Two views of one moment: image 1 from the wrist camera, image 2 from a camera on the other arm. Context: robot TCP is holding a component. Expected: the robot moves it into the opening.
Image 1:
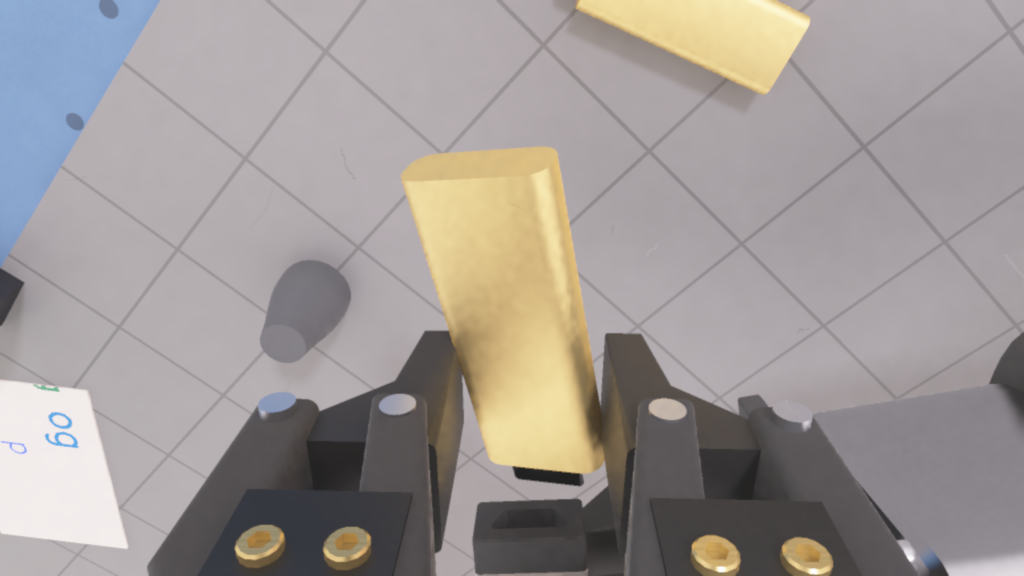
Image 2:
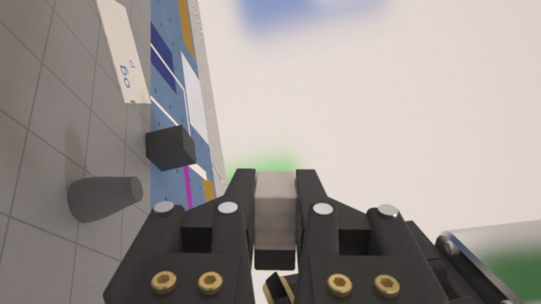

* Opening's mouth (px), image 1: (529, 518)
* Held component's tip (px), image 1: (552, 472)
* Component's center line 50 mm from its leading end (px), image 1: (492, 228)
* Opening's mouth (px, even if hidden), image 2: (274, 251)
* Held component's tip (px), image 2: (275, 286)
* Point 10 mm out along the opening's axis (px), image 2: (274, 278)
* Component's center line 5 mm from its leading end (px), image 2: (279, 297)
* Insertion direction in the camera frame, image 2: [0.01, -0.95, -0.30]
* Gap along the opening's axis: 9.4 mm
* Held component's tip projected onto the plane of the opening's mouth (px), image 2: (275, 260)
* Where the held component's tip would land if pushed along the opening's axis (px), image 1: (554, 518)

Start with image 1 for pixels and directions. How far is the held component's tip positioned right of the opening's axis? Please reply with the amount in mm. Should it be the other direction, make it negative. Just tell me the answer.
4.6

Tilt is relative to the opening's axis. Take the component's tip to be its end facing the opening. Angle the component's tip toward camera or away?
toward

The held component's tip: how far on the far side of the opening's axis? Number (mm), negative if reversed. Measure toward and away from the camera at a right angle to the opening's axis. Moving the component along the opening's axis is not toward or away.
-0.4

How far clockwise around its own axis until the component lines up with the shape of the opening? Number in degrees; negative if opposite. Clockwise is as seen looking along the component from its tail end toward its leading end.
-18

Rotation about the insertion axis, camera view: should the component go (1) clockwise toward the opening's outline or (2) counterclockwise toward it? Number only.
2

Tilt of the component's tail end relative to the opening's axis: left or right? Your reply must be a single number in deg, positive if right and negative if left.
-8

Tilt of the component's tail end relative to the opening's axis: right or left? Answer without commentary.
Left

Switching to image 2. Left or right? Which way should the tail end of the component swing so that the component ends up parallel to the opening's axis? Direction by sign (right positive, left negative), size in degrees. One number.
-18

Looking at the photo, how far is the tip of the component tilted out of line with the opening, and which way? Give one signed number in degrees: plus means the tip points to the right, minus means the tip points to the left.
-18°
